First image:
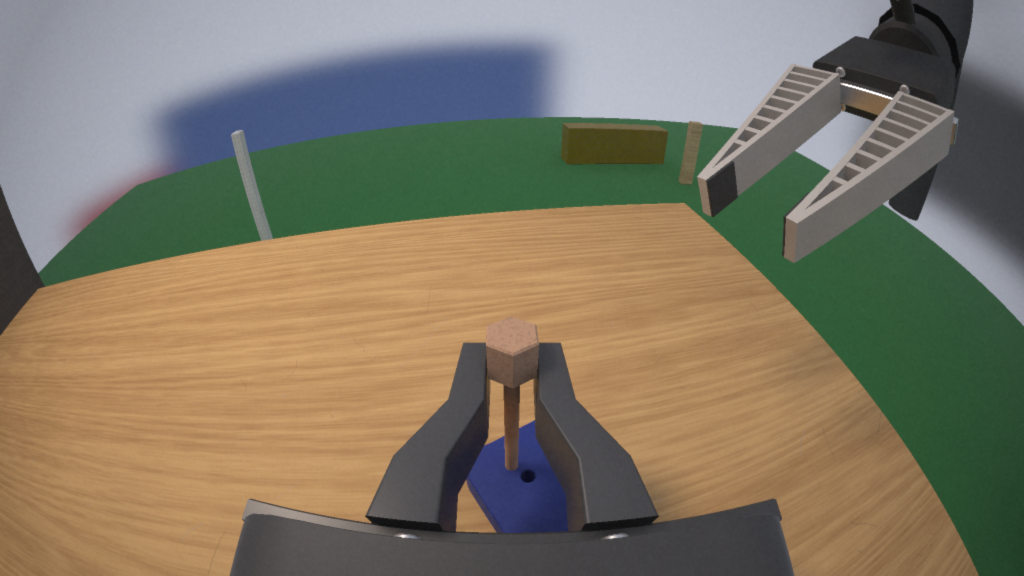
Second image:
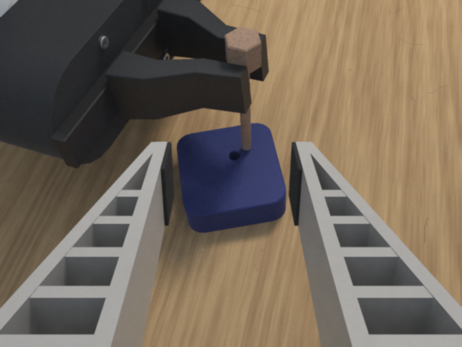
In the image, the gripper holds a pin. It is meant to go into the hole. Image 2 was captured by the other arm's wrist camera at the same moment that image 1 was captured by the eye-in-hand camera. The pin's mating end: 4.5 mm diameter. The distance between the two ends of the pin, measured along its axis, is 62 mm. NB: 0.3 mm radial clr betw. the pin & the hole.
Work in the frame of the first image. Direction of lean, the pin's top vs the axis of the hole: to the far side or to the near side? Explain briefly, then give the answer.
Tip at (511, 465)
50 mm back along its center line: (511, 369)
If it were straight, that would be at (511, 375)
The difference has a component of 5.5 px to the far side
At about 2.93 px/mm, that's 5.5 / 2.93 = 1.9 mm
Its top leans asin(1.9 / 50) = 2° that way, so its tip points to the near side
So: far side
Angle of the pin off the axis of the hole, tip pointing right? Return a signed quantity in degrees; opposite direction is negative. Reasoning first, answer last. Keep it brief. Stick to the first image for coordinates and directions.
Tip at (511, 465)
50 mm back along its center line: (511, 369)
If it were straight, that would be at (511, 375)
The difference has a component of 0.2 px right
At about 3.9 px/mm, that's 0.2 / 3.9 = 0.1 mm
Its top leans asin(0.1 / 50) = 0° that way
So: 0
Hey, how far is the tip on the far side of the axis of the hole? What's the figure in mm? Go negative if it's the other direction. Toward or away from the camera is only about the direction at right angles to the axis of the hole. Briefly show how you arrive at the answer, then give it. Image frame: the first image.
The first image: tip at (511, 465), hole at (527, 476)
The second image: tip at (246, 146), hole at (234, 155)
Let g be the gap along the axis, d the offset away from the first image's camera, and s the offset to the right in the first image
s ≈ -5.9 mm
In the first image it looks 3.4 mm out along the axis: 0.44 g + 0.9 d + 0.04 s = 3.4
In the second image it looks 3.4 mm out along the axis: 0.63 g - 0.39 d - 0.67 s = 3.4
Solving: g = 1.2 mm, d = 3.4 mm
So: 3.4
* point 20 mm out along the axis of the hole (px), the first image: (530, 448)
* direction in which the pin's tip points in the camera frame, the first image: [0.00, 0.82, 0.57]
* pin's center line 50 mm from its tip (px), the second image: (243, 64)
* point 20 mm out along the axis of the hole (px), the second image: (230, 126)
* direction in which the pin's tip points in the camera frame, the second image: [0.04, 0.59, 0.81]
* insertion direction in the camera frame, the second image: [0.08, 0.60, 0.80]
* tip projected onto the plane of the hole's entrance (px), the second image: (246, 148)
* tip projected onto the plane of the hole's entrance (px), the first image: (511, 467)
